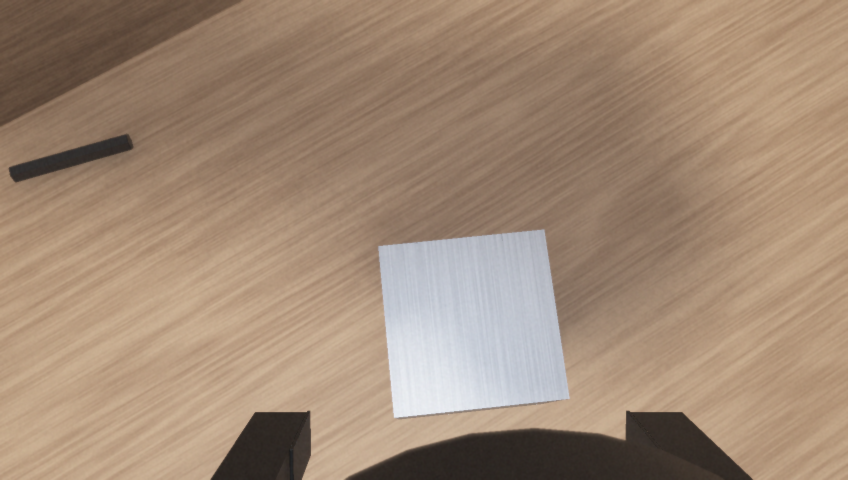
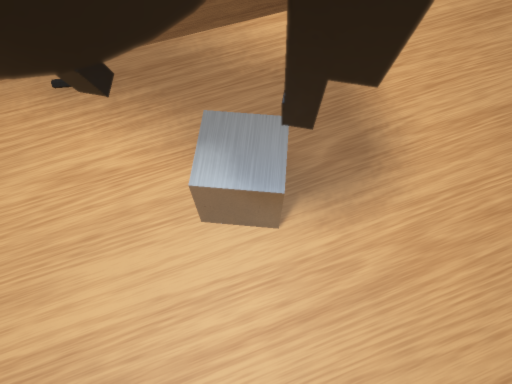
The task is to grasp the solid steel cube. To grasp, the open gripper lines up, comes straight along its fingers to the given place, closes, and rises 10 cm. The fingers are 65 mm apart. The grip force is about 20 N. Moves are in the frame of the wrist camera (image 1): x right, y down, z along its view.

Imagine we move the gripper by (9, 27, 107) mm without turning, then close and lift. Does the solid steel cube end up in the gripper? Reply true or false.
false

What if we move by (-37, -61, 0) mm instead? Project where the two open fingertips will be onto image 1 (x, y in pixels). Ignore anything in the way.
(129, 138) and (444, 138)

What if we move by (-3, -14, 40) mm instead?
(324, 339) and (573, 339)
